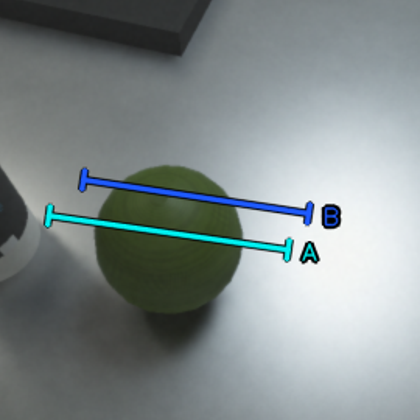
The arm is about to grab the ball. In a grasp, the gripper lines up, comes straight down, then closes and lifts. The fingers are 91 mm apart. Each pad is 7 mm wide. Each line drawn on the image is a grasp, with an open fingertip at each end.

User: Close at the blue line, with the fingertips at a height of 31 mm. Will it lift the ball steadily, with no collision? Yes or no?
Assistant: No
